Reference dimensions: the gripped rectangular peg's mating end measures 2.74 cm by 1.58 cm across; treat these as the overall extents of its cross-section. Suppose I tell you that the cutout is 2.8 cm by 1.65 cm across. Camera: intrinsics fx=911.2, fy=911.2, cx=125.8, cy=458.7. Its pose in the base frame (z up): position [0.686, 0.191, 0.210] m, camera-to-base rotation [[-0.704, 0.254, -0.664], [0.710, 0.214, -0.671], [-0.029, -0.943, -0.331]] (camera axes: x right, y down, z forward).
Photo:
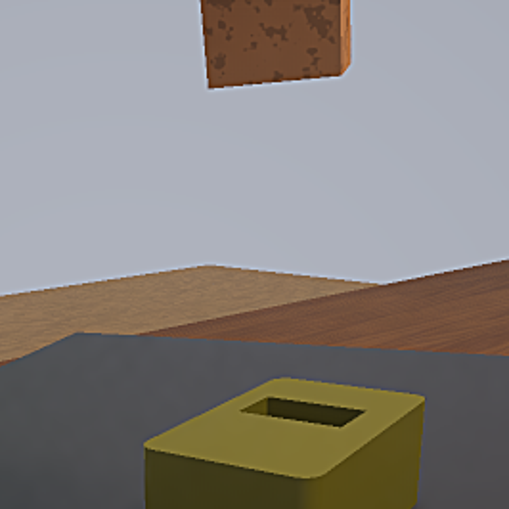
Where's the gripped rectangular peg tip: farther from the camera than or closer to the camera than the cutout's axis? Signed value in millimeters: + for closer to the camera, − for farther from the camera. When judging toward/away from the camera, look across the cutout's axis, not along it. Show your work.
Tip at (280,76), cutout at (302,411)
Gap along the axis ≈ 78.7 mm
Pushed straight in, it lands at (271,432)
Its miss has a component of 22.3 px closer to the camera
Scale that way ≈ 1.18 px/mm
Offset = 22.3 / 1.18 = 18.9 mm
Answer: 18.9
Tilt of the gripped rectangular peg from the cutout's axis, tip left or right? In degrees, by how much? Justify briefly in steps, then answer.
Tip at (280,76)
10 mm back along its center line: (277,24)
If it were straight, that would be at (281,23)
The difference has a component of 3.9 px left
At about 4.93 px/mm, that's 3.9 / 4.93 = 0.8 mm
Its rear end leans asin(0.8 / 10) = 5° that way, so its tip points right
Answer: right, 5 degrees
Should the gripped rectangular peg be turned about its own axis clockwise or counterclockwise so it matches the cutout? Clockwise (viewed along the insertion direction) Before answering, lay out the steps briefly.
Across its tip, its midline runs from (217,82) to (346,69)
Matched to the cutout, that would run from (223,79) to (342,72)
So it's rolled about 16° counterclockwise
Answer: clockwise
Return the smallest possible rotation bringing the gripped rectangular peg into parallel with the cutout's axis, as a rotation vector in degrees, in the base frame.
[3, -12, 0]
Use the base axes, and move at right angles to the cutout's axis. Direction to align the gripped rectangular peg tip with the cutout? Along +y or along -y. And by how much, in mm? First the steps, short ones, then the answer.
Move right ≈ 7.4 mm, along [-0.57, 0.82, 0.00]
Move farther from the camera ≈ 18.9 mm, along [-0.82, -0.57, 0.00]
y: 7.4 × 0.82 + 18.9 × -0.57 = -4.7 mm
Answer: -y, 4.7 mm
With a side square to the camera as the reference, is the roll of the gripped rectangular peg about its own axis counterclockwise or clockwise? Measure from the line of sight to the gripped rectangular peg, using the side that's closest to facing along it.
clockwise
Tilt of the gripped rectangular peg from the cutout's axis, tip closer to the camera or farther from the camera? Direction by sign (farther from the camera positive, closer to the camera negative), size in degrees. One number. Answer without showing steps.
11
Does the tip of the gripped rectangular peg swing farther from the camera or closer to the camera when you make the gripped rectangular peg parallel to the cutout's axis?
closer
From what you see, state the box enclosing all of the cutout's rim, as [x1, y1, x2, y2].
[238, 396, 366, 427]
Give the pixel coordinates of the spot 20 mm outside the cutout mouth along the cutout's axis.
(305,334)
